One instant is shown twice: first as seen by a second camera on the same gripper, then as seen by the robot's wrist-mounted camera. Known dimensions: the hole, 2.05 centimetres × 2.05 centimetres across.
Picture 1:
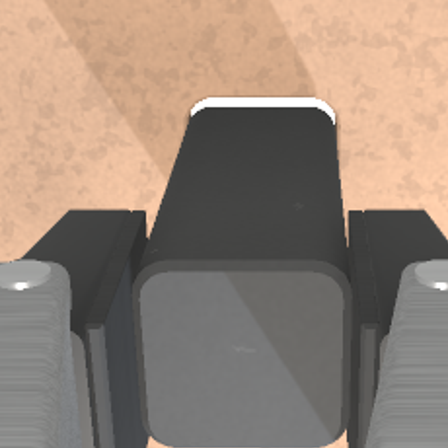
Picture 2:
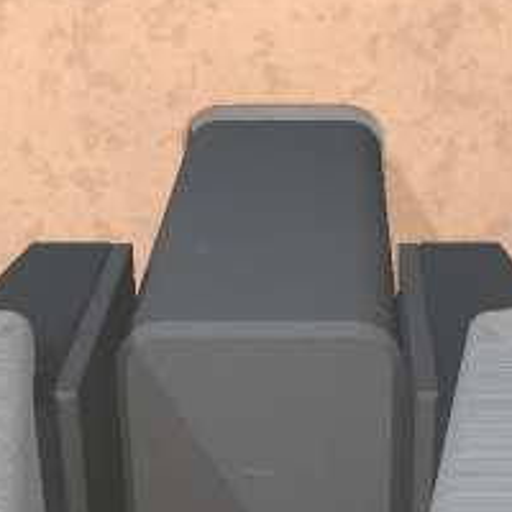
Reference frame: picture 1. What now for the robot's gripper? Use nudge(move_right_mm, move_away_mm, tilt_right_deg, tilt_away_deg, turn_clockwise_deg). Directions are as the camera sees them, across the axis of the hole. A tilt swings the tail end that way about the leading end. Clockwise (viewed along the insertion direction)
nudge(0.0, 0.1, 0, 0, 0)
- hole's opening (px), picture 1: (262, 171)
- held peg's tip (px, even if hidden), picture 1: (262, 175)
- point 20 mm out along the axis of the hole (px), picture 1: (257, 223)
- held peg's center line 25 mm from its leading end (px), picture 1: (255, 245)
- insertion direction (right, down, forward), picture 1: [0.00, -0.44, 0.90]
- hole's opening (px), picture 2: (285, 203)
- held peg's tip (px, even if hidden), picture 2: (285, 210)
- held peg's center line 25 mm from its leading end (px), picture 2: (276, 301)
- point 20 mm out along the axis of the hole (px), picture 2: (278, 272)
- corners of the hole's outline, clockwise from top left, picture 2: (184, 108), (383, 108), (380, 292), (193, 292)
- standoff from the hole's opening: 2.2 mm
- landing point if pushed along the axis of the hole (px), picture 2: (285, 204)
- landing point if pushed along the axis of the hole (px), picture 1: (262, 170)
